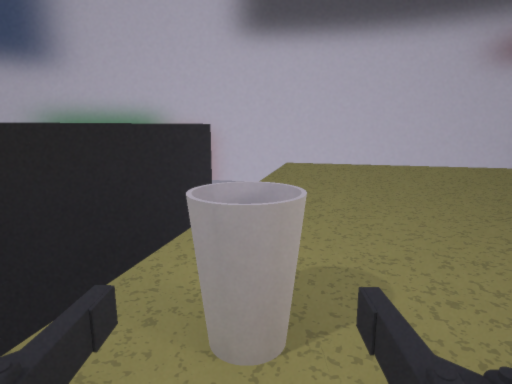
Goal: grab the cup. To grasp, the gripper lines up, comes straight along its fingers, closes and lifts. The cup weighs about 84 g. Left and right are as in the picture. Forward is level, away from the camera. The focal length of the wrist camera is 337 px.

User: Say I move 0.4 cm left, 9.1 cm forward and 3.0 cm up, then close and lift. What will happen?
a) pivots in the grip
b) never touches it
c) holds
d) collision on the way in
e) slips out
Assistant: c
